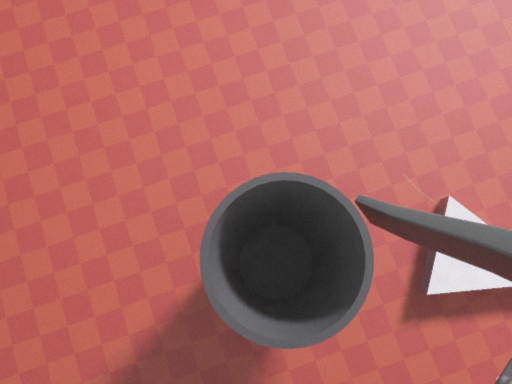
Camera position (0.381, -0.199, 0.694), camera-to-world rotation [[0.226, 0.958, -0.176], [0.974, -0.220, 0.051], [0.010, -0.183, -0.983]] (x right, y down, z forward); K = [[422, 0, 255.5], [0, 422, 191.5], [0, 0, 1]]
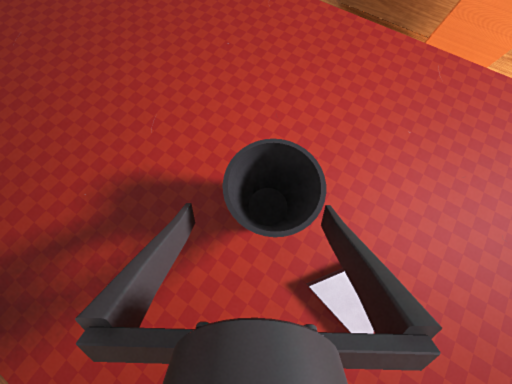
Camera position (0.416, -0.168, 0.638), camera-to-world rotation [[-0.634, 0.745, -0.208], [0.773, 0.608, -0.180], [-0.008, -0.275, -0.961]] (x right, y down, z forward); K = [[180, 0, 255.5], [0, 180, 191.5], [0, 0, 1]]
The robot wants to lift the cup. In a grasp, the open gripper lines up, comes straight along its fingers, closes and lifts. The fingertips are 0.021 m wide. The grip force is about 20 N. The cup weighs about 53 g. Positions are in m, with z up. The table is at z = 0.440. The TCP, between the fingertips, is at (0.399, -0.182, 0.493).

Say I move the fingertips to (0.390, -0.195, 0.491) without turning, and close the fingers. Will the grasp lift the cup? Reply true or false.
true

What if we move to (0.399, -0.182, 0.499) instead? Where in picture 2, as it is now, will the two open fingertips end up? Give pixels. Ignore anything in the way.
(190, 212) and (325, 214)

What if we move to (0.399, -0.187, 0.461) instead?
(200, 215) and (307, 217)

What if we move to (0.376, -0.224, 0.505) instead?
(171, 157) and (300, 158)

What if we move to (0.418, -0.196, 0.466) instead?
(178, 224) and (288, 226)

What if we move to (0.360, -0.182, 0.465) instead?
(229, 188) and (334, 190)

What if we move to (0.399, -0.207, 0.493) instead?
(172, 194) and (297, 196)

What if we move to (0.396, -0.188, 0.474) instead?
(197, 210) and (311, 212)
